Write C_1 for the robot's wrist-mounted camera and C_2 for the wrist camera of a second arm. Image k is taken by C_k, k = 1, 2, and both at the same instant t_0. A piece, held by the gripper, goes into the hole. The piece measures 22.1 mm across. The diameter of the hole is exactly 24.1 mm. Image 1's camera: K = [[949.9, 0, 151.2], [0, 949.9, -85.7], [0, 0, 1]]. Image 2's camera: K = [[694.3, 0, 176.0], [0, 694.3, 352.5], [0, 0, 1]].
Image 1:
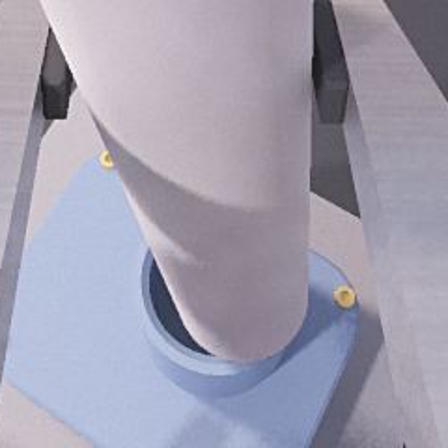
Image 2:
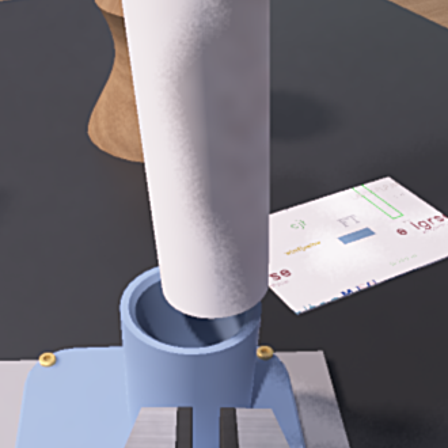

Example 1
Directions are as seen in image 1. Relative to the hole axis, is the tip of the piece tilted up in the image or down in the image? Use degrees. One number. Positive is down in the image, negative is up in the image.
2
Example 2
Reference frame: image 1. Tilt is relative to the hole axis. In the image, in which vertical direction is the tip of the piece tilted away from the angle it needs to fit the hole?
Down
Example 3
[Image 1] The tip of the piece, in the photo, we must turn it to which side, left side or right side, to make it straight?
left
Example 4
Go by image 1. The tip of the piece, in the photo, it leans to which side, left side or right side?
right
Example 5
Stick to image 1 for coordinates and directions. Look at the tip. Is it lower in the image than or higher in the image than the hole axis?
lower
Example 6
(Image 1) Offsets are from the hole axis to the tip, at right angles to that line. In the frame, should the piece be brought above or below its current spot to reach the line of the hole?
Above
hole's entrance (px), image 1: [217, 280]
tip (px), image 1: [241, 290]
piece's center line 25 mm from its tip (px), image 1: [232, 247]
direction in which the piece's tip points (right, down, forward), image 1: [0.13, 0.58, 0.81]
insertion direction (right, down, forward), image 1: [0.04, 0.55, 0.84]
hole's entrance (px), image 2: [190, 304]
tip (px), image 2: [215, 281]
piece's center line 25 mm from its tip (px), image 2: [208, 175]
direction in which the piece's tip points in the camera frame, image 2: [0.09, 0.70, 0.71]
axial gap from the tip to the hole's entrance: 7 mm
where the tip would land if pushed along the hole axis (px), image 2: [214, 305]
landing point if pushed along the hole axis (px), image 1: [240, 298]
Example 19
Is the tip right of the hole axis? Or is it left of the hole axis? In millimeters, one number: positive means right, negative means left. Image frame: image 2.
5
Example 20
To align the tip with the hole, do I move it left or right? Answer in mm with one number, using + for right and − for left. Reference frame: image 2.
-5
